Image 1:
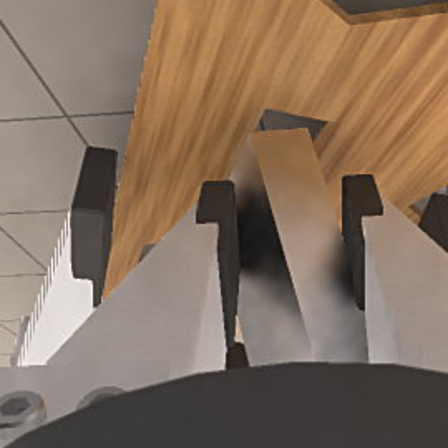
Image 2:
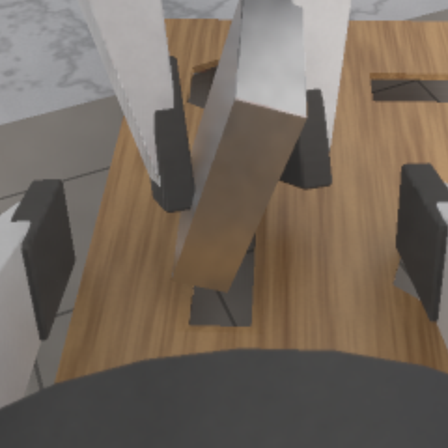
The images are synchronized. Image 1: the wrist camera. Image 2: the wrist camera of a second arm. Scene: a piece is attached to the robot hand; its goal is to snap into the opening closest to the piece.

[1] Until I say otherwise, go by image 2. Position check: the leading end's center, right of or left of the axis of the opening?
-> Left

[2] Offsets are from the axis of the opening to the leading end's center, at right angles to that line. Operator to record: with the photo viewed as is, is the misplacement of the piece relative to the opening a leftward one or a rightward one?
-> Leftward

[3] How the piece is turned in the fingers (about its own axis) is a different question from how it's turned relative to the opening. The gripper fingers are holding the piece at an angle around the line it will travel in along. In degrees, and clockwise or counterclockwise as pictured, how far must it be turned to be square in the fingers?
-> 18 degrees, counterclockwise

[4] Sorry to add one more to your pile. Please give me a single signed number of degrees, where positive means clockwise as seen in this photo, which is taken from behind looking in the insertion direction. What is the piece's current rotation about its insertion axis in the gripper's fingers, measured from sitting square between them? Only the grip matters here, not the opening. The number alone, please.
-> 18

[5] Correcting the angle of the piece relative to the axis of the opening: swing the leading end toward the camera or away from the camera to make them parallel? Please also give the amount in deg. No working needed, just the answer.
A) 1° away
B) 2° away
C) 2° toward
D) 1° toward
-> C

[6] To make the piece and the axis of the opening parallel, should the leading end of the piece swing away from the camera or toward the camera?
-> Toward

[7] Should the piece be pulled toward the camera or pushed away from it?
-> pulled

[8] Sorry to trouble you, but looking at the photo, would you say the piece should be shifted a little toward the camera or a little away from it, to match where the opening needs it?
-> toward

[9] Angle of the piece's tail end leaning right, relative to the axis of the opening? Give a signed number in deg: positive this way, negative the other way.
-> 17

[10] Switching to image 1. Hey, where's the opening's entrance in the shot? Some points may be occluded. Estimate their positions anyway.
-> [271, 165]

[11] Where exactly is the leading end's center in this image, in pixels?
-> [255, 175]

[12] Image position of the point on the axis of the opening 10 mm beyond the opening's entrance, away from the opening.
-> [269, 210]

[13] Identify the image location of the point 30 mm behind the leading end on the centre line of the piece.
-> [298, 327]

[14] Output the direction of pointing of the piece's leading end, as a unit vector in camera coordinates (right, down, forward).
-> [-0.27, -0.90, 0.36]

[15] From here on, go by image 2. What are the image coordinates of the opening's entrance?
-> [225, 255]

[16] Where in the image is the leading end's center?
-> [205, 224]

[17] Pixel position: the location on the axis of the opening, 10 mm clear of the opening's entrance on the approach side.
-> [223, 220]

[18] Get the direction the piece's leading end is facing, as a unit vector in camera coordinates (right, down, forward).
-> [-0.28, 0.65, 0.71]

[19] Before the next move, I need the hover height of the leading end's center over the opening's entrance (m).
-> 0.0050 m

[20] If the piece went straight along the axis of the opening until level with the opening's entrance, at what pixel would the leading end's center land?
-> [207, 241]

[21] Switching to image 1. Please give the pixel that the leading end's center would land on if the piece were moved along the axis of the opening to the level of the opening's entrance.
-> [256, 152]
